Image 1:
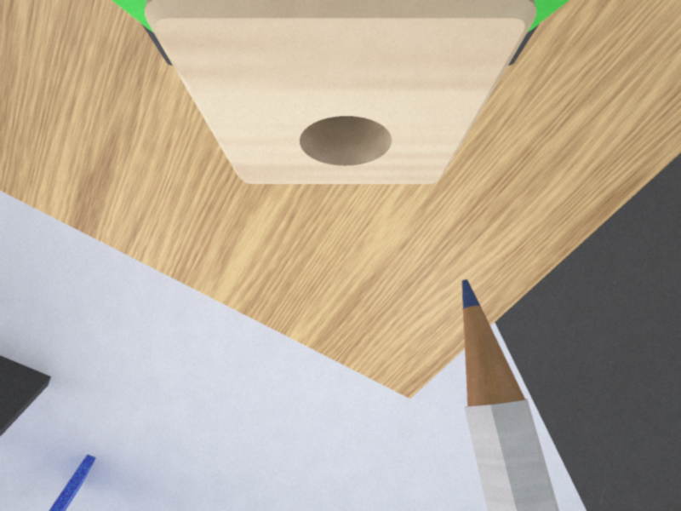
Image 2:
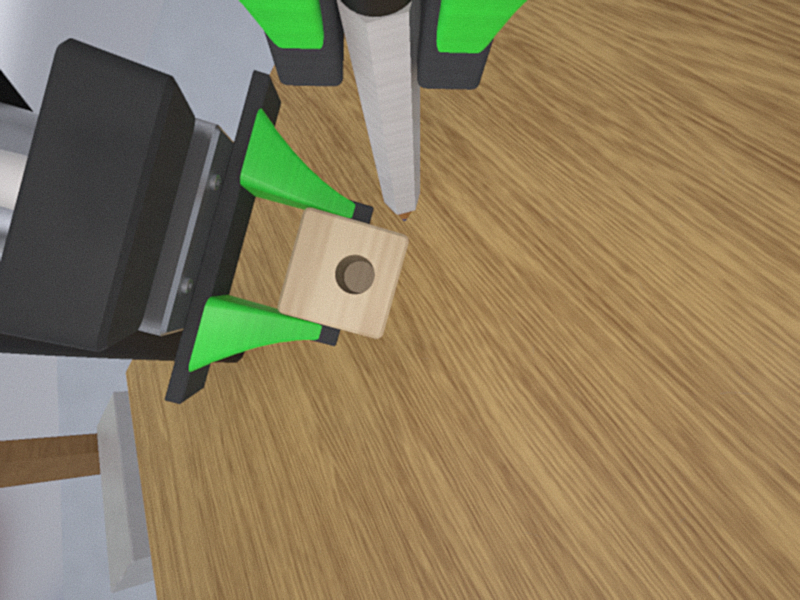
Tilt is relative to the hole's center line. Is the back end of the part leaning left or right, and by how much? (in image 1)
Right, 8°
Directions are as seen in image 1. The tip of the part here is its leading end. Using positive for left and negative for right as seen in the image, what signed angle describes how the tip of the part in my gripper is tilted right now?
8°
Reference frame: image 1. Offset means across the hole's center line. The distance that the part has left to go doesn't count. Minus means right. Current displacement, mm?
-17 mm
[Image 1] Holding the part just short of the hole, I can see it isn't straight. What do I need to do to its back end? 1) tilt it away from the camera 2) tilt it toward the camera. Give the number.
1
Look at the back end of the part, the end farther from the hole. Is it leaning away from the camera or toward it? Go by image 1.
Toward it
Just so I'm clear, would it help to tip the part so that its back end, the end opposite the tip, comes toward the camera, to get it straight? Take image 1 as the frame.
No
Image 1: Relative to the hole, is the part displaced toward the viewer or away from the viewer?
Away from the viewer
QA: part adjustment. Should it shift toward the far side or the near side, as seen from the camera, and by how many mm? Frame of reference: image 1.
Near side, 14 mm
